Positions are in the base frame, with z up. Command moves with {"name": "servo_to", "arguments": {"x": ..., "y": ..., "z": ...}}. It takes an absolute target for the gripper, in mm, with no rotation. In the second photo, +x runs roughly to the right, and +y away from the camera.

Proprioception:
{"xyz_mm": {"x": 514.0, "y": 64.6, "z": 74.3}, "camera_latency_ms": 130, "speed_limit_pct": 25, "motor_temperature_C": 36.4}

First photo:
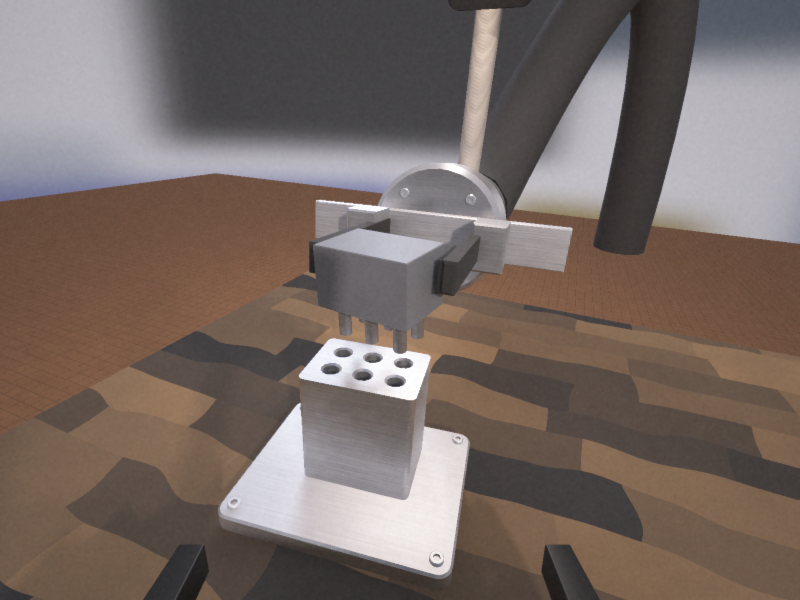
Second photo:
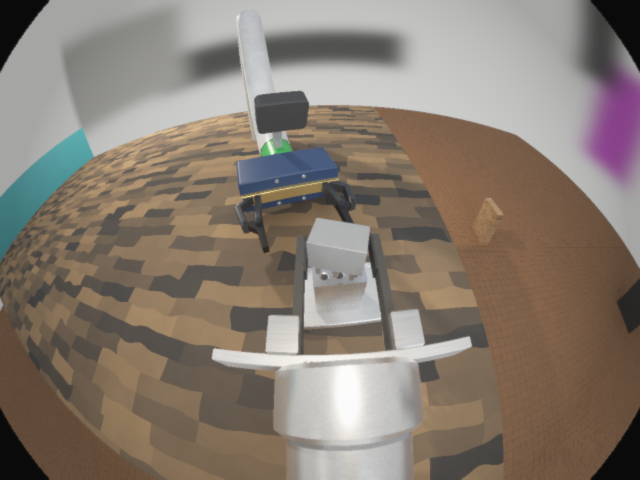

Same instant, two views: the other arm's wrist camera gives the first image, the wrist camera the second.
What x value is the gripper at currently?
514.0 mm
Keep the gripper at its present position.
{"name": "servo_to", "arguments": {"x": 514.0, "y": 64.6, "z": 74.3}}
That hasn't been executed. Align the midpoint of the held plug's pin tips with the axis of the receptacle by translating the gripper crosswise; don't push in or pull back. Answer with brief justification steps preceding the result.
Now at {"x": 514.0, "y": 64.6, "z": 74.3}
Move by {"x": 2.7, "y": 7.0, "z": 0.0}
x: 514.0 + 2.7 = 516.7
y: 64.6 + 7.0 = 71.6
z: 74.3 + 0.0 = 74.3
Answer: {"name": "servo_to", "arguments": {"x": 516.7, "y": 71.6, "z": 74.3}}
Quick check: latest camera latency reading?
130 ms
